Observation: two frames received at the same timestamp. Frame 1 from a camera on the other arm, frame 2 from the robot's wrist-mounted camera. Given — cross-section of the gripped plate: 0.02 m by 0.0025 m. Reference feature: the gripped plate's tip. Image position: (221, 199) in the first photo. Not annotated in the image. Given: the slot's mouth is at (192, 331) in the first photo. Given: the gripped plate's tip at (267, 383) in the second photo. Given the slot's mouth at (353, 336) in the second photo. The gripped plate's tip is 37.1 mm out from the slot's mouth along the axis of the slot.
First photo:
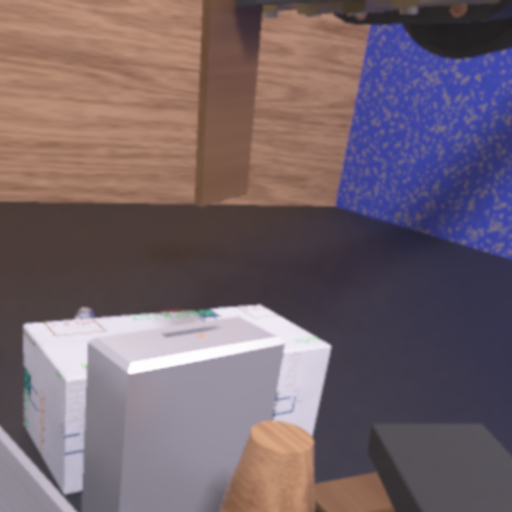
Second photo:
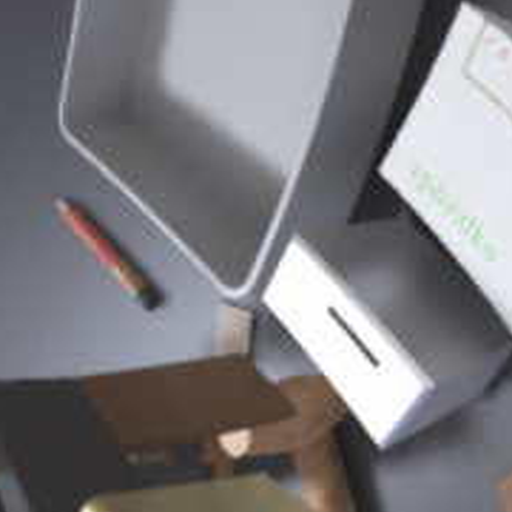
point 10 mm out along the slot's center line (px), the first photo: (196, 297)
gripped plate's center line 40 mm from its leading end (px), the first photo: (232, 28)
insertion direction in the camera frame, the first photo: [-0.11, 0.90, 0.41]
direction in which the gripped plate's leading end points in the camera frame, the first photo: [-0.04, 0.86, 0.51]
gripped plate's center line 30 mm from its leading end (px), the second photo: (144, 406)
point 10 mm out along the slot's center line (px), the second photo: (329, 343)
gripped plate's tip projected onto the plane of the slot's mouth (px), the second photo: (365, 350)
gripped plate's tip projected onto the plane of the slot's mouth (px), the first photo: (206, 329)
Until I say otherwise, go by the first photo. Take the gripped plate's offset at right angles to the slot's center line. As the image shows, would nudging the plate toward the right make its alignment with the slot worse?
Yes
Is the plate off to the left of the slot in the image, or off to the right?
It's off to the right.
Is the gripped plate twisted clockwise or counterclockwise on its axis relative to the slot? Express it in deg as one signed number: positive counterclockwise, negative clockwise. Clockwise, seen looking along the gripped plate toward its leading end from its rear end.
14
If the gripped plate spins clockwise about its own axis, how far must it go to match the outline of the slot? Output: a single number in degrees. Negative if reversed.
14
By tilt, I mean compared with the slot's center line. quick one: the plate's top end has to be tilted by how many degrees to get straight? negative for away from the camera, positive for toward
-6°
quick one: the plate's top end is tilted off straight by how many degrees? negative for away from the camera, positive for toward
+6°
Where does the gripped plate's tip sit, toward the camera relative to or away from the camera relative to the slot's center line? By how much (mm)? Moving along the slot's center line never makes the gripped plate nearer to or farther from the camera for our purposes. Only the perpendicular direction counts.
away, 3 mm
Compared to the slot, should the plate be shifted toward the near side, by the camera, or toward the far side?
Toward the near side, 3 mm.
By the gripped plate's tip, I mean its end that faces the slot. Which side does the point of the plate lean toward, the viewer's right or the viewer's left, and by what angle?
The viewer's right, 3°
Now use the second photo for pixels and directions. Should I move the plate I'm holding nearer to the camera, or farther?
I should move it farther.
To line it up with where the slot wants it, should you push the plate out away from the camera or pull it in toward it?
Push out
